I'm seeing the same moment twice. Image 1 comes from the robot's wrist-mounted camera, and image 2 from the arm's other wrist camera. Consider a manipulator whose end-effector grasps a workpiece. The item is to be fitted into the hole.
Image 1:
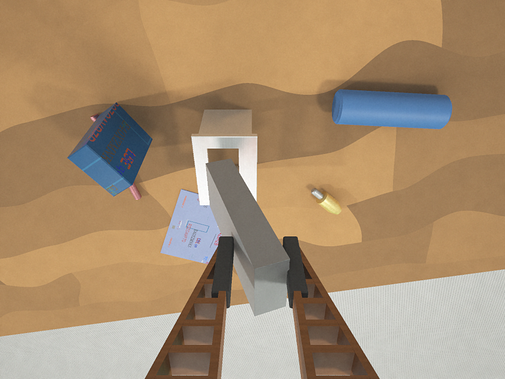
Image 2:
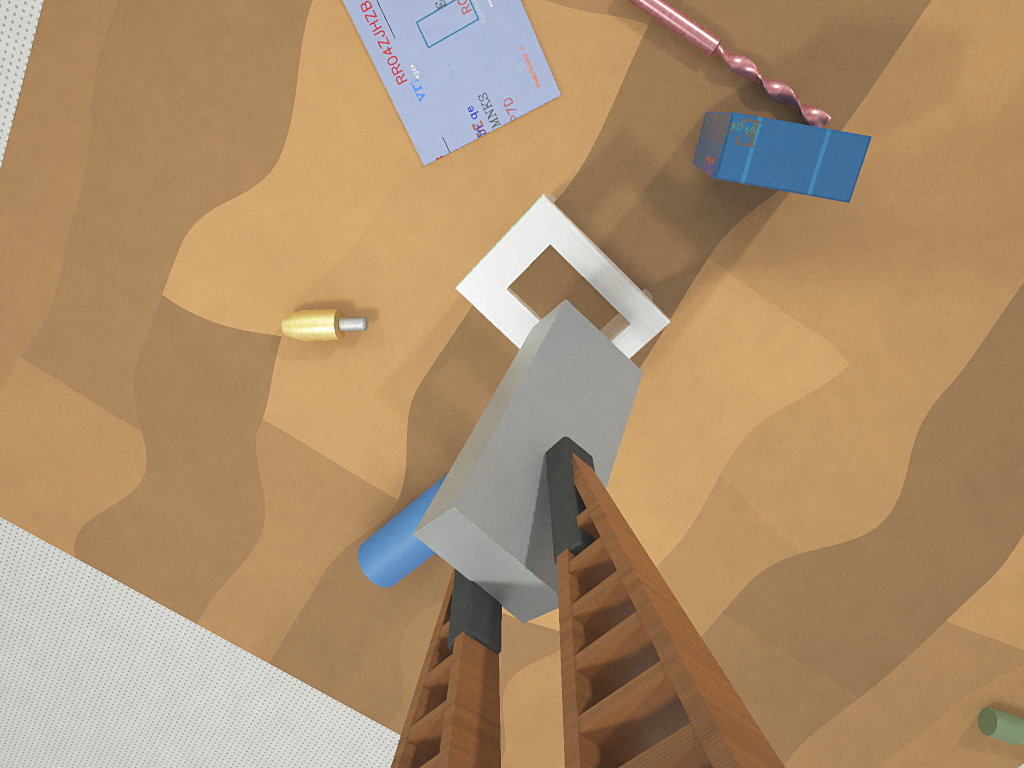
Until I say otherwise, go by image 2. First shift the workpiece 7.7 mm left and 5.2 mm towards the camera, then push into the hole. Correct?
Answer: Not yet. Tilt the workpiece's back end 9.7° right and 17.3° towards the camera, pivoting on its tip. Then make that move, and push it straight in.
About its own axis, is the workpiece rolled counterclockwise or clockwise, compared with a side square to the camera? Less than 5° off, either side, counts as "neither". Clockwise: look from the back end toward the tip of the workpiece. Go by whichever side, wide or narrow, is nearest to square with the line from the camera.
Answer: clockwise
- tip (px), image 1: [219, 182]
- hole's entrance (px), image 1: [224, 171]
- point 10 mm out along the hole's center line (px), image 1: [223, 180]
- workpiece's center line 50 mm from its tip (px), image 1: [247, 239]
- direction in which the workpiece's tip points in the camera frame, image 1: [-0.34, -0.55, 0.76]
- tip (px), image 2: [587, 349]
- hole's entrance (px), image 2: [568, 306]
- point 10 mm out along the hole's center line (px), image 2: [566, 314]
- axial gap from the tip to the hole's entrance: 24.2 mm
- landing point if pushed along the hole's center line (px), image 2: [589, 325]
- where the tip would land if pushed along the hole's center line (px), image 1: [222, 159]
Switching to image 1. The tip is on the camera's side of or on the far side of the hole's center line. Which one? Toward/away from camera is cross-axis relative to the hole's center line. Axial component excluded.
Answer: camera's side
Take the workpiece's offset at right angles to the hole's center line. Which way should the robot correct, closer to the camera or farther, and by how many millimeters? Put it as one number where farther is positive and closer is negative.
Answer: +9.1 mm
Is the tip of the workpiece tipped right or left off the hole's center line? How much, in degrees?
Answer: left, 19.0°
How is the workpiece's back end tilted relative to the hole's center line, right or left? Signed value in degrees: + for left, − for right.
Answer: -19.0
